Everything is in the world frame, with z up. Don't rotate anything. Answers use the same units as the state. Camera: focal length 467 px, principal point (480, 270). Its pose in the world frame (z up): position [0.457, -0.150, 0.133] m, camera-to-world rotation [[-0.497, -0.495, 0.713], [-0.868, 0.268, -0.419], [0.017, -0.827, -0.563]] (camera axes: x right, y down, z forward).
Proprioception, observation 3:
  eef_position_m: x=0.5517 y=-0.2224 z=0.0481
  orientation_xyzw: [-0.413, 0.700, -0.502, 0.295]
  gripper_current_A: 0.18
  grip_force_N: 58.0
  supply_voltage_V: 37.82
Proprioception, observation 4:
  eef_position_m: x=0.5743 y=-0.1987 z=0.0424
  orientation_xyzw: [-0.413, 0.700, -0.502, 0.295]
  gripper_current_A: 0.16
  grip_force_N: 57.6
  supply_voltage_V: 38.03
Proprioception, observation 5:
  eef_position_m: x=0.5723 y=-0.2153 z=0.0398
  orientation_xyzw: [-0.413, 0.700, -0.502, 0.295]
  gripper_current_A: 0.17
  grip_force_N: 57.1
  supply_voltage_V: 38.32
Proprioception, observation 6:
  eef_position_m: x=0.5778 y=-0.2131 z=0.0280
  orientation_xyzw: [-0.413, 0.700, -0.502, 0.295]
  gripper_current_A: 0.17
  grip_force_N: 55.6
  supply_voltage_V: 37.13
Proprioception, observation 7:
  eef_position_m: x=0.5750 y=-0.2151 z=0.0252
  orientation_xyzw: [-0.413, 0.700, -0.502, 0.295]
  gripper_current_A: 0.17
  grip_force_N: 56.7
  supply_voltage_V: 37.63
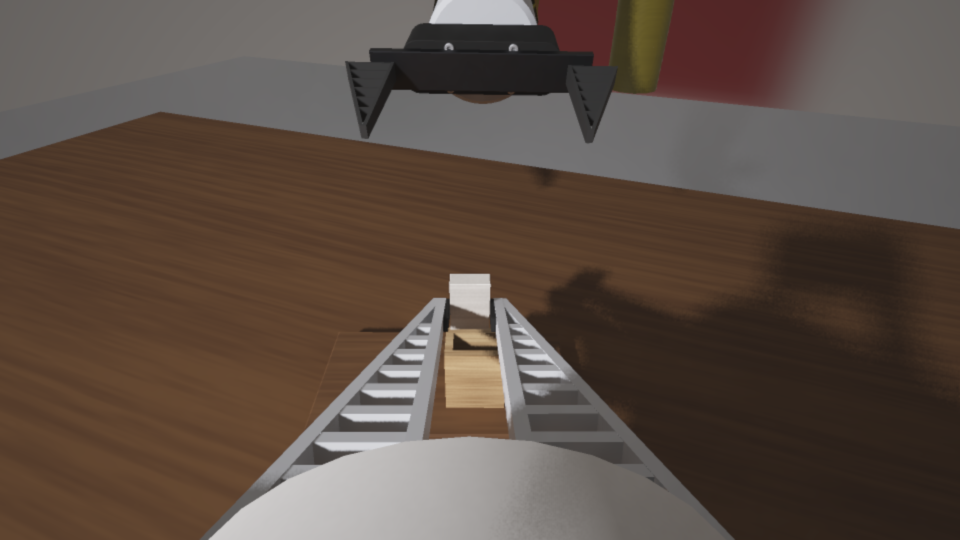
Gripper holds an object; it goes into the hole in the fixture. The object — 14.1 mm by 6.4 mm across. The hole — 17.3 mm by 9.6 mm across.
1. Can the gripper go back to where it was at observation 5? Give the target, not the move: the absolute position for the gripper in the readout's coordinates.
x=0.5723 y=-0.2153 z=0.0398
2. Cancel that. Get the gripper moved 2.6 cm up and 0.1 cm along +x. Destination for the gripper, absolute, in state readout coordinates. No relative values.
x=0.5760 y=-0.2151 z=0.0512
